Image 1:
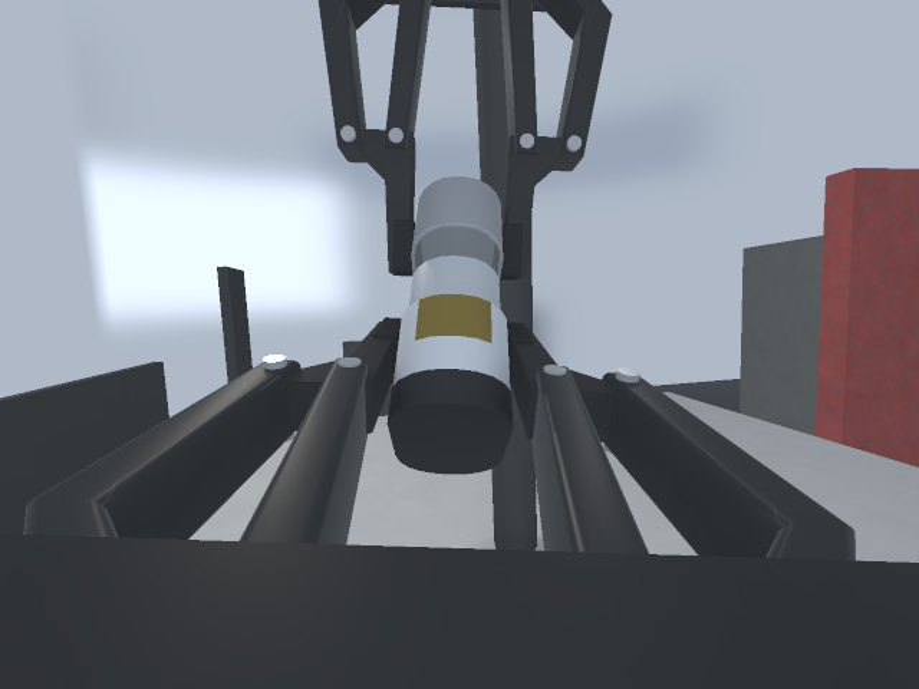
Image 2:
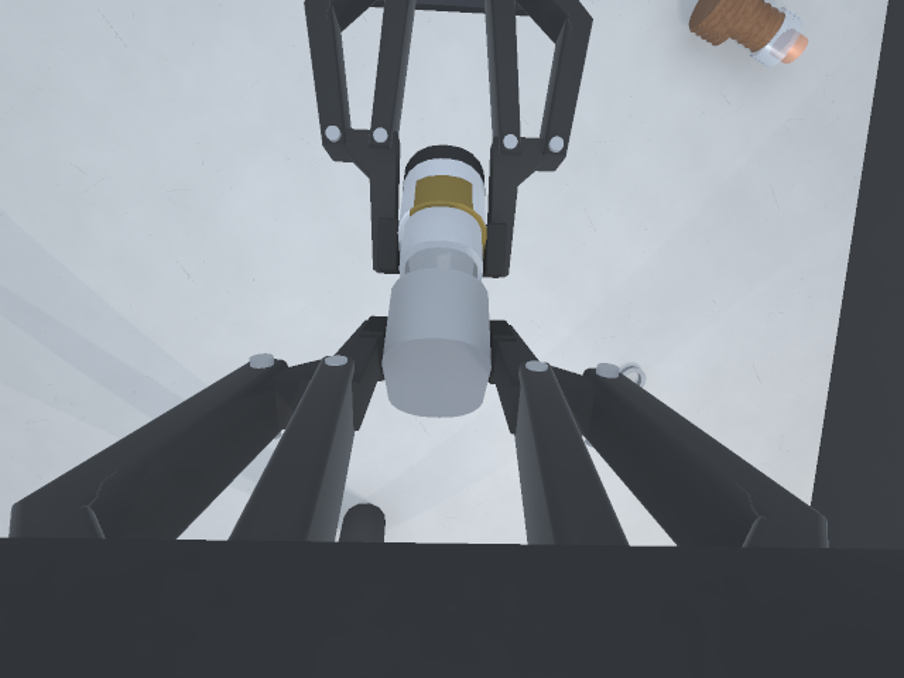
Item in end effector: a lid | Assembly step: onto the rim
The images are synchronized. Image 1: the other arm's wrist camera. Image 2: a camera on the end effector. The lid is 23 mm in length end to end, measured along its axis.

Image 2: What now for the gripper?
It's lined up and straight, so slide it straight on.
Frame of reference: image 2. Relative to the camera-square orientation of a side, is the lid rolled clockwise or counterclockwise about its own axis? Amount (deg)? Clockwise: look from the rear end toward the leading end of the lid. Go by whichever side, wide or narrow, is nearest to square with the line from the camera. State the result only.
0°
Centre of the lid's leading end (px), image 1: (456, 280)
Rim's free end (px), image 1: (454, 307)
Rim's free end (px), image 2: (440, 291)
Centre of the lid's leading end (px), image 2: (439, 319)
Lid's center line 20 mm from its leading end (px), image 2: (436, 376)
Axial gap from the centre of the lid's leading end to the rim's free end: 11.4 mm
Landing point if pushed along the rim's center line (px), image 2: (440, 291)
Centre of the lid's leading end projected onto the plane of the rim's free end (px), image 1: (455, 307)
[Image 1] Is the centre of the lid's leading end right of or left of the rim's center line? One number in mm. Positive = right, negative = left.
0.1
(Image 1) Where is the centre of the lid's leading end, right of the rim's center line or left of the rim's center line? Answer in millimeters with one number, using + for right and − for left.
0.1
